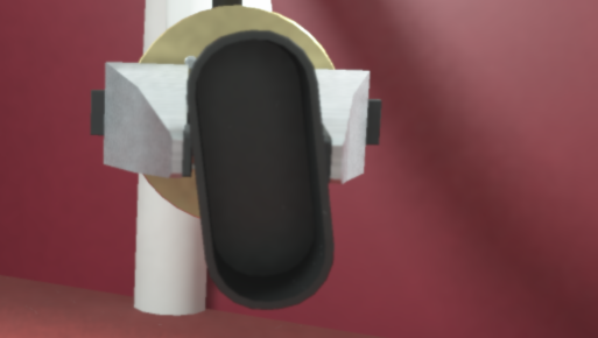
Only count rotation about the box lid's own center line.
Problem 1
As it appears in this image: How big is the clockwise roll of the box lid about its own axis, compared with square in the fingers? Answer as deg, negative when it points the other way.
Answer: -9
